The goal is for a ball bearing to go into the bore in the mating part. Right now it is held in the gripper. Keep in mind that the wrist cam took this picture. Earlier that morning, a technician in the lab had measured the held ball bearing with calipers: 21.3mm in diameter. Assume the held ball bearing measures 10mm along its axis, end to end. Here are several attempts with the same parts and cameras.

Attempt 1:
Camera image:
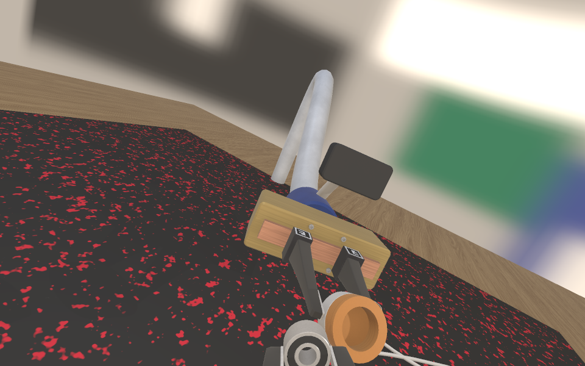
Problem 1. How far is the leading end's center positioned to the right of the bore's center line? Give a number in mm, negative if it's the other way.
-34

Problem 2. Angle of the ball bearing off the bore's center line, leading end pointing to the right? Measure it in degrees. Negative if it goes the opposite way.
12

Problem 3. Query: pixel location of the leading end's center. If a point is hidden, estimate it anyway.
[305, 342]

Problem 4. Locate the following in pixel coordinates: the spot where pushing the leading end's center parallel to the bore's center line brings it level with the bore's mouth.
[300, 337]

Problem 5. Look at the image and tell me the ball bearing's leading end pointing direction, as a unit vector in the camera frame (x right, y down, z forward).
[-0.05, 0.00, 1.00]

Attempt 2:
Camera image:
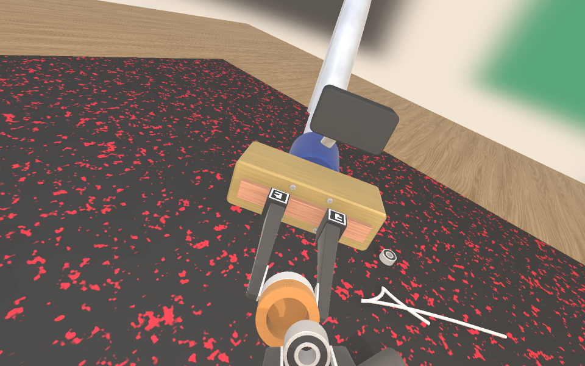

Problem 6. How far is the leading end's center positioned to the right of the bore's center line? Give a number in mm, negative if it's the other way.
8

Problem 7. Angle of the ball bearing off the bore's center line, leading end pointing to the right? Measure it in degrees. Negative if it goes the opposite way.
2

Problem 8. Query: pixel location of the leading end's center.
[306, 342]

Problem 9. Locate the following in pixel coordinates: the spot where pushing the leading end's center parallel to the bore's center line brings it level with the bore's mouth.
[304, 331]

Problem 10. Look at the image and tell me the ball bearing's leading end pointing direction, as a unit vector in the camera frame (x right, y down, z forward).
[-0.02, 0.02, 1.00]

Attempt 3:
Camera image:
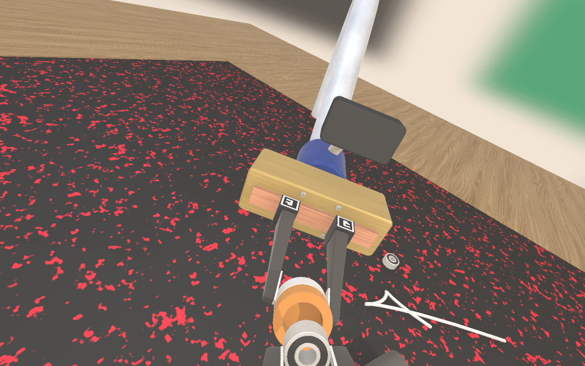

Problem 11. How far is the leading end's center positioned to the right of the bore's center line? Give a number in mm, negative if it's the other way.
0

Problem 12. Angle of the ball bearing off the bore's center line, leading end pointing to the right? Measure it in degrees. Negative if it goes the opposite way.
0

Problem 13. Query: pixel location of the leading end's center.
[305, 342]

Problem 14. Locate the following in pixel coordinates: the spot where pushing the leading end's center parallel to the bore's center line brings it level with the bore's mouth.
[303, 322]

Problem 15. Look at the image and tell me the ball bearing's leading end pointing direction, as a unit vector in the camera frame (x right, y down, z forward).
[-0.05, 0.00, 1.00]

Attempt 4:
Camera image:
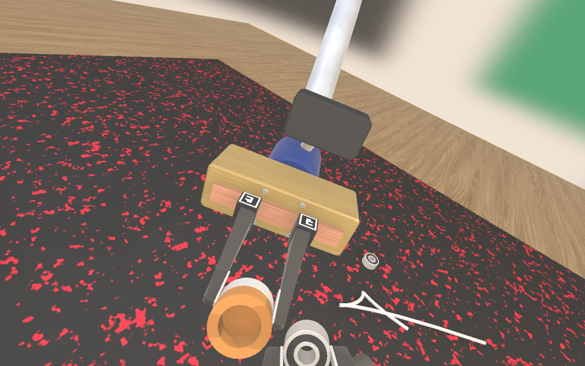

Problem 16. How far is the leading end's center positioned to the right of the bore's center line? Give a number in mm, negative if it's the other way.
34

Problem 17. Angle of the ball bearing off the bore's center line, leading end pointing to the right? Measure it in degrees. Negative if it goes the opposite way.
6

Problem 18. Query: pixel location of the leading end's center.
[306, 342]

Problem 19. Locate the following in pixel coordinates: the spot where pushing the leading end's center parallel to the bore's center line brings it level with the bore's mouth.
[305, 331]

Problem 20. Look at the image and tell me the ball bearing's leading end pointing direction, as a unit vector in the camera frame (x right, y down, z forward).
[0.04, 0.05, 1.00]

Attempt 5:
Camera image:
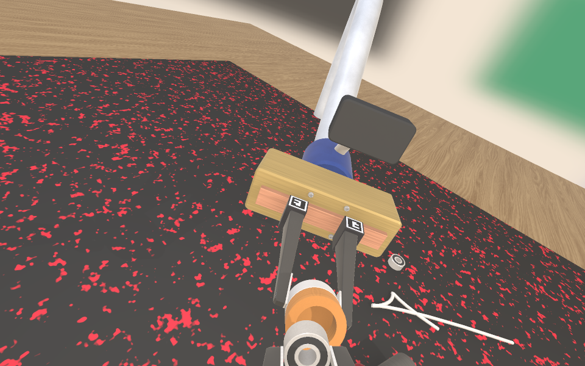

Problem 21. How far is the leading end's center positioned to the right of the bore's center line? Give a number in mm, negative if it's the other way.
-6

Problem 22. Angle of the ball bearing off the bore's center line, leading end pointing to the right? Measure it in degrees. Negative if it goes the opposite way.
1

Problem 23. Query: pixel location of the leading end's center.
[305, 341]

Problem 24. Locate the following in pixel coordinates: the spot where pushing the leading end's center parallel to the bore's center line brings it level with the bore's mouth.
[303, 326]

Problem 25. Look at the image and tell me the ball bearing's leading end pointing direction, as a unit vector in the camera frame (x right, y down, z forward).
[-0.04, -0.04, 1.00]

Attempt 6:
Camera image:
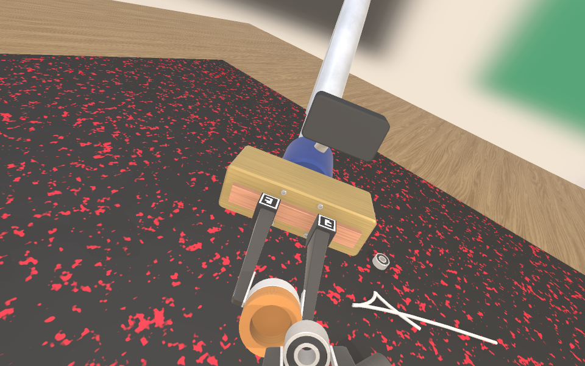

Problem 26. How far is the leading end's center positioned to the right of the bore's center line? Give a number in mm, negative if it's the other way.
18

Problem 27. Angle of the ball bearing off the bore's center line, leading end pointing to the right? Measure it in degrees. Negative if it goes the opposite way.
5

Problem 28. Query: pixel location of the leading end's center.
[306, 342]

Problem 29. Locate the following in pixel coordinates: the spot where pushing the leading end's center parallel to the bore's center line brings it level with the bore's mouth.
[304, 329]

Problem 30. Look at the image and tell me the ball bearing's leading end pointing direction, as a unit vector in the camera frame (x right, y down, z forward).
[0.03, -0.01, 1.00]

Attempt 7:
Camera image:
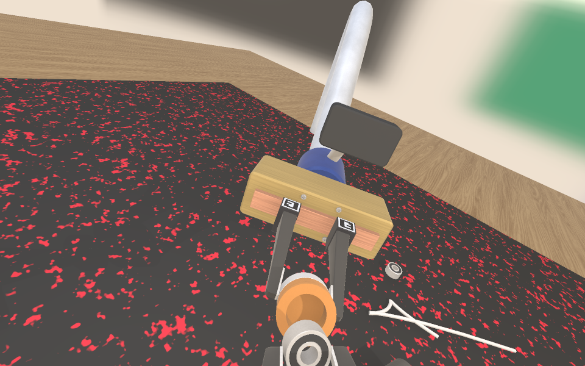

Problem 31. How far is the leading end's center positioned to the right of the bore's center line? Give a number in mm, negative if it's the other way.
-4

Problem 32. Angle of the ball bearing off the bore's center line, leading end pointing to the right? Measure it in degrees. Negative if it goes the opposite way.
-9

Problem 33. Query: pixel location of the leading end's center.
[303, 342]

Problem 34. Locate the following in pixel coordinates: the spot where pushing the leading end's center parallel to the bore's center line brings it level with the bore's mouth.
[301, 327]

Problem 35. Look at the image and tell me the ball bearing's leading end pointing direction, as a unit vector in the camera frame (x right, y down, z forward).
[-0.22, 0.04, 0.98]

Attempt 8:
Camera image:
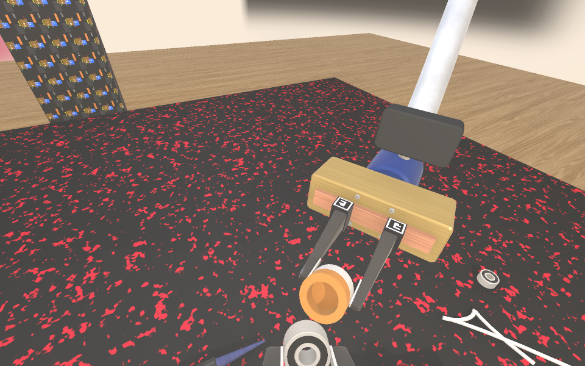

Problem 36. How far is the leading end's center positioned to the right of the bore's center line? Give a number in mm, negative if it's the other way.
7

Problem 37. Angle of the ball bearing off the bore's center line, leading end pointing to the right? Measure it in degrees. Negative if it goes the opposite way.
-26

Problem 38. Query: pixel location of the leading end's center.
[305, 342]

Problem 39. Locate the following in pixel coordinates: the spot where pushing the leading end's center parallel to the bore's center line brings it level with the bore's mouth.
[333, 301]

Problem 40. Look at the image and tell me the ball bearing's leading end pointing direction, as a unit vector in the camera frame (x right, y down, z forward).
[-0.05, 0.00, 1.00]
